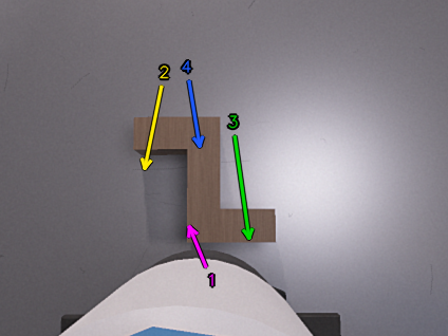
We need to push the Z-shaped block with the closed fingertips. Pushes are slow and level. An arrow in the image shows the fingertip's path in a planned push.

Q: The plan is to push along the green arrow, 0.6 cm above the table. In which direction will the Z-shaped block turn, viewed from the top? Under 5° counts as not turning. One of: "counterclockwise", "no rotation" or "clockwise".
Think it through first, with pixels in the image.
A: The push goes from (234, 136) to (249, 238).
In the image, it goes mostly down.
The center of mass is at (204, 180).
The push's line passes right of the center of mass.
Pushing down, right of the center of mass, turns it clockwise.
Answer: clockwise
